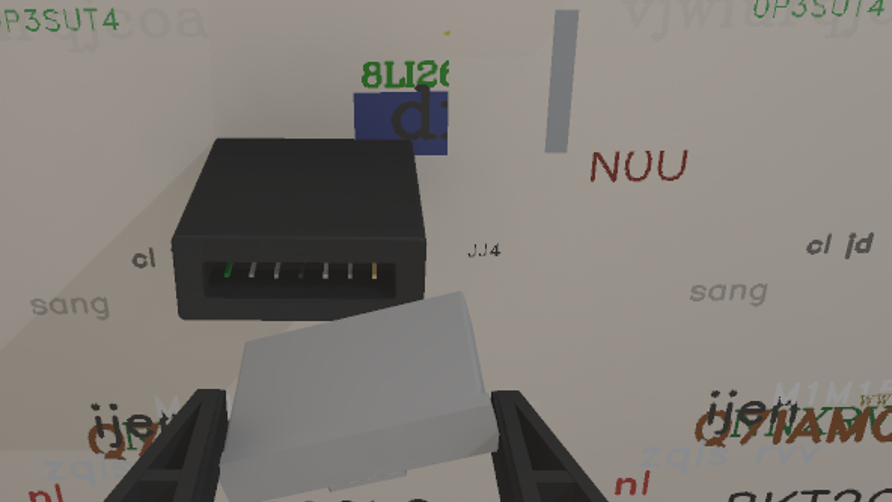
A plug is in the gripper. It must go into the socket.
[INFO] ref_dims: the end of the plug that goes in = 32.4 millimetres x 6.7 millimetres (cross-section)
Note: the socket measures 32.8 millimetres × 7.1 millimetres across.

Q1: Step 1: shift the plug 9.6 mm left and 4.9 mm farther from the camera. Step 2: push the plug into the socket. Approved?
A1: Not yet. Swing the plug's back end 2° closer to the camera, pivoting on its leading end. Twist it 16° clockwise, as seen from its back end. Then make that move, and push it straight in.

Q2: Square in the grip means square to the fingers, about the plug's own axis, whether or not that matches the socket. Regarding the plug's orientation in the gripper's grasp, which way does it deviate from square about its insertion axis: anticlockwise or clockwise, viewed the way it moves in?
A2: Anticlockwise

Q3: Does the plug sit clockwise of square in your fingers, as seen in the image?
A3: No

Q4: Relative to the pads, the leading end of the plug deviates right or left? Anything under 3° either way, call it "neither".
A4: neither
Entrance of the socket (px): (300, 280)
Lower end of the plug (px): (358, 333)
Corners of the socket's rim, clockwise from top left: (201, 261), (397, 263), (396, 299), (204, 297)
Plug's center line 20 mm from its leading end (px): (357, 432)
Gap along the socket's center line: 21.5 mm
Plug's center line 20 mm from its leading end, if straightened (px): (356, 427)
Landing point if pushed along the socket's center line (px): (359, 259)
